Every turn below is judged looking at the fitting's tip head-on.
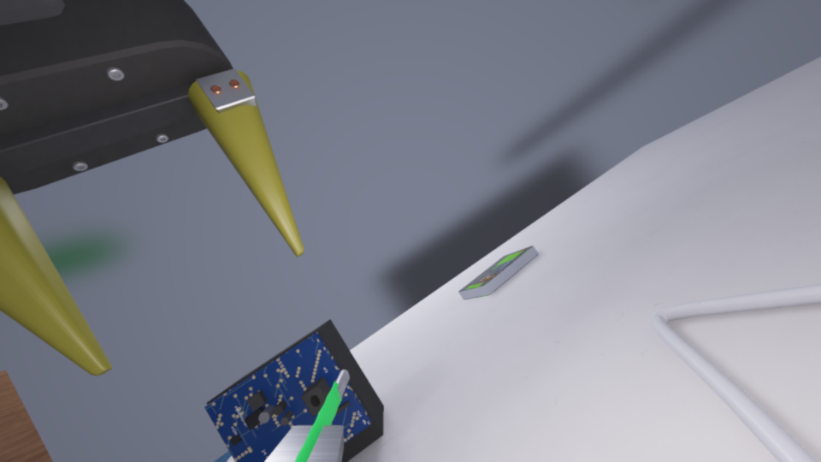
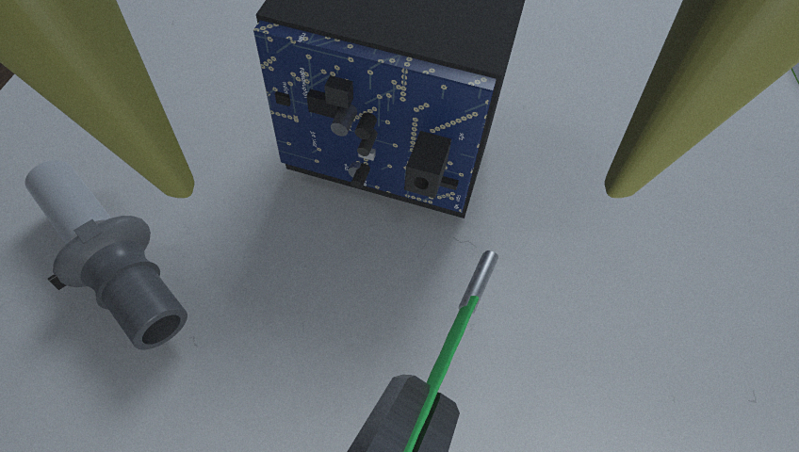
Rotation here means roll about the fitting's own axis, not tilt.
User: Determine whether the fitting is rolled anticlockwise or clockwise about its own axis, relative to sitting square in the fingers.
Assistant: clockwise

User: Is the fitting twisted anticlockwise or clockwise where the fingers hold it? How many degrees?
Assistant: clockwise, 15.8°

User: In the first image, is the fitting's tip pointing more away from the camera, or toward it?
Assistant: away
